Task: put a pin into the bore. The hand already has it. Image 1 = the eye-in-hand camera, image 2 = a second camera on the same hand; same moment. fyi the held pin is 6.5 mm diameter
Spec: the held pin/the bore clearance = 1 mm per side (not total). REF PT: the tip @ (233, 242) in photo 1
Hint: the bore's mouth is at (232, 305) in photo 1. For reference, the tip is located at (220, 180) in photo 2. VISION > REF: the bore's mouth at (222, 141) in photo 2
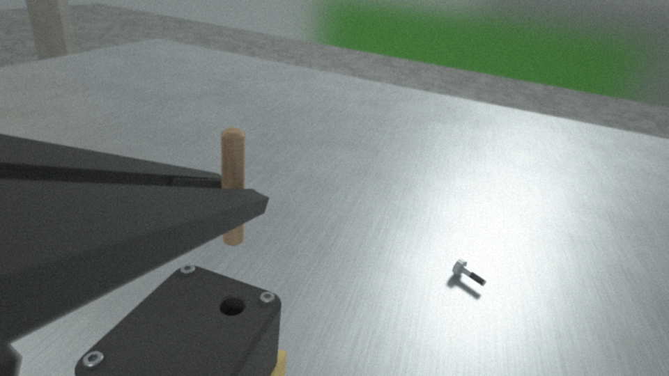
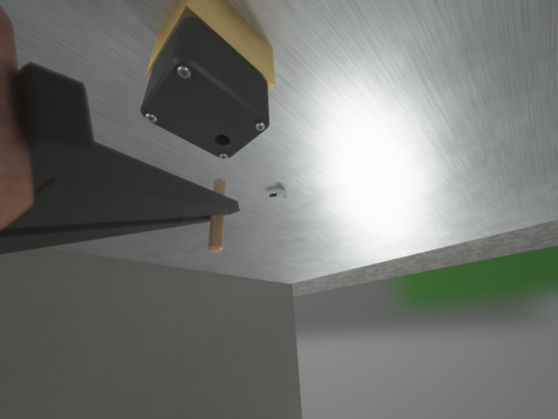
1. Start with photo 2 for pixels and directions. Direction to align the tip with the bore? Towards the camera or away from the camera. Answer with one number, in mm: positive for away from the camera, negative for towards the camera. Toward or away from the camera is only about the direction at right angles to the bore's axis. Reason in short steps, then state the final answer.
Photo 2: tip at (220, 180), bore at (222, 141)
Photo 1: tip at (233, 242), bore at (232, 305)
Let g be the gap along the axis, d the offset away from photo 2's camera, and s the offset to the right in photo 2
s ≈ 0.4 mm
In photo 2 it looks 20.0 mm out along the axis: 0.74 g + 0.68 d = 20.0
In photo 1 it looks 0.4 mm across the axis (right is positive): 1.0 d - 0.01 s = 0.4
Solving: g = 26.7 mm, d = 0.4 mm
Final answer: -0.4
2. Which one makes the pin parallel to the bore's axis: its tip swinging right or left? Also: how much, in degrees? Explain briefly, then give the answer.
Tip at (220, 180)
30 mm back along its center line: (216, 235)
If it were straight, that would be at (216, 235)
The difference has a component of 0.0 px right
At about 2.23 px/mm, that's 0.0 / 2.23 = 0.0 mm
Its tail end leans asin(0.0 / 30) = 0° that way
Final answer: 0 degrees
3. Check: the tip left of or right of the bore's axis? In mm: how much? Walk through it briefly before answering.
Tip at (220, 180), bore at (222, 141)
Gap along the axis ≈ 26.7 mm
Pushed straight in, it lands at (222, 141)
Its miss has a component of 0.8 px right
Scale that way ≈ 1.82 px/mm
Offset = 0.8 / 1.82 = 0.4 mm
Final answer: right, 0.4 mm
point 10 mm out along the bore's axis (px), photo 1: (232, 283)
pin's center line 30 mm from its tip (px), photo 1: (233, 155)
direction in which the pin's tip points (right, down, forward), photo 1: [-0.12, 0.87, 0.49]
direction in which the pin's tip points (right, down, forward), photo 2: [-0.05, -0.89, 0.46]
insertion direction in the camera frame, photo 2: [-0.05, -0.89, 0.46]
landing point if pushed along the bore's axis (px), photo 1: (233, 304)
